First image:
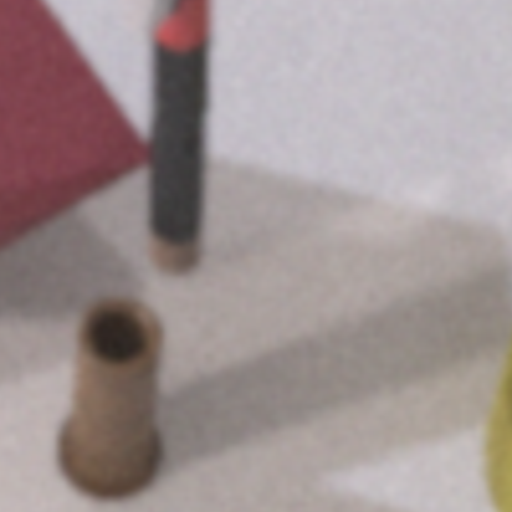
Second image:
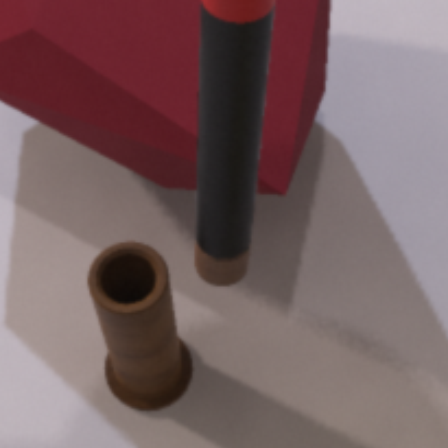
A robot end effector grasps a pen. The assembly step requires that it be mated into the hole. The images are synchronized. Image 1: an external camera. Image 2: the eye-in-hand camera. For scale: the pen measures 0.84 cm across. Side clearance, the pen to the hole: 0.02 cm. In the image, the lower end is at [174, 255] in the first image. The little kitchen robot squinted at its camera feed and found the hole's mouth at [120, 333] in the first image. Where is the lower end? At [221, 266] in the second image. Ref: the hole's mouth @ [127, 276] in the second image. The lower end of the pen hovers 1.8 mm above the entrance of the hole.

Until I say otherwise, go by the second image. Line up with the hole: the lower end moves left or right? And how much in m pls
Left, 0.0147 m
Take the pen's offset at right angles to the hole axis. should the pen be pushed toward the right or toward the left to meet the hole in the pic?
toward the left
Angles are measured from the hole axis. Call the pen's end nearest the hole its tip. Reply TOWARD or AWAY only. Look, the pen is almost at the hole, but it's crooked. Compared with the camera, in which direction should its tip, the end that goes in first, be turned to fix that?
AWAY
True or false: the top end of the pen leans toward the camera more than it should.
False
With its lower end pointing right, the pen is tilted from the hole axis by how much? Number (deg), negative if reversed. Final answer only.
-3
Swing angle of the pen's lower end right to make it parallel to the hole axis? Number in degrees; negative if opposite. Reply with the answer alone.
+3
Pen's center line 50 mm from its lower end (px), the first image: [180, 60]
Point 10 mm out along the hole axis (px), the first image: [123, 303]
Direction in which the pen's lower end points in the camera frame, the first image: [0.04, 0.68, 0.73]
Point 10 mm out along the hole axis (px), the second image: [121, 248]
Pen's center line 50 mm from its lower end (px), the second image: [235, 47]
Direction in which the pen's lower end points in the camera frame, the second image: [-0.05, 0.56, 0.83]
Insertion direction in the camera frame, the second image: [0.00, 0.49, 0.87]
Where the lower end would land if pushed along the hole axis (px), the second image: [221, 271]
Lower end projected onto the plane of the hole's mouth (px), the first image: [174, 260]
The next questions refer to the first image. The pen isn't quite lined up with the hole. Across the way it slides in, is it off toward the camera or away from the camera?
away
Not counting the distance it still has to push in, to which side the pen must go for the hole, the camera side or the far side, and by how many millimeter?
To the camera side, 13.1 mm.
